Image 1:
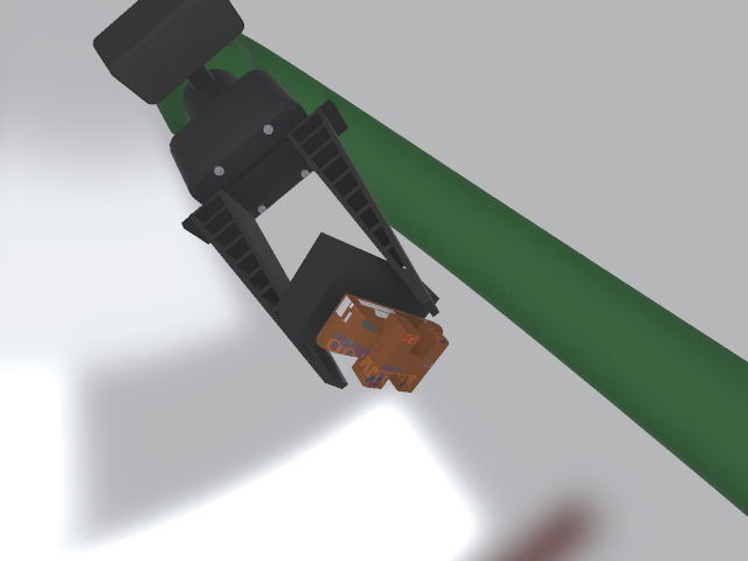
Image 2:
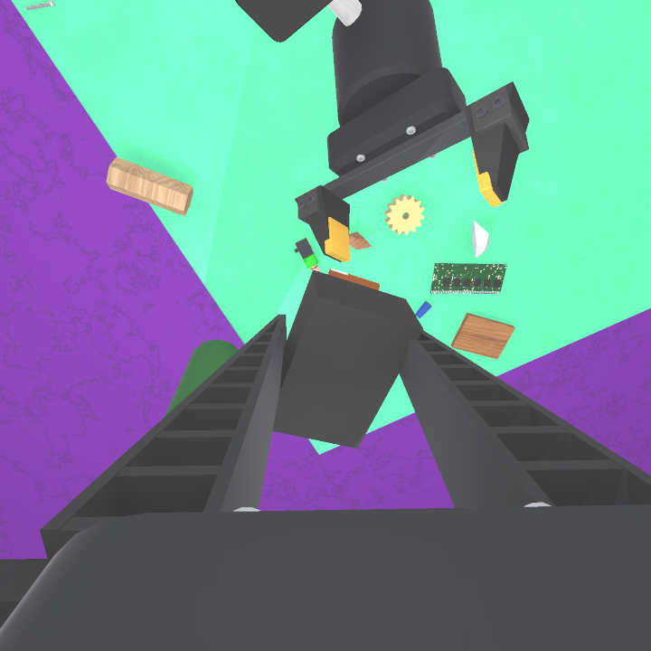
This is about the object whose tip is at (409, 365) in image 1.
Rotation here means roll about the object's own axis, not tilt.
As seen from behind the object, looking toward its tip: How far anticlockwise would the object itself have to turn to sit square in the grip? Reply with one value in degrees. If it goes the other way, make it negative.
20
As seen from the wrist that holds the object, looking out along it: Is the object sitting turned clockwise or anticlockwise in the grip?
Clockwise
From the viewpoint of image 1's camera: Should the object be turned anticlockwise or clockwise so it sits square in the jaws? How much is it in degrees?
20° clockwise
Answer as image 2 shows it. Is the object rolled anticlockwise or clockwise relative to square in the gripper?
Clockwise
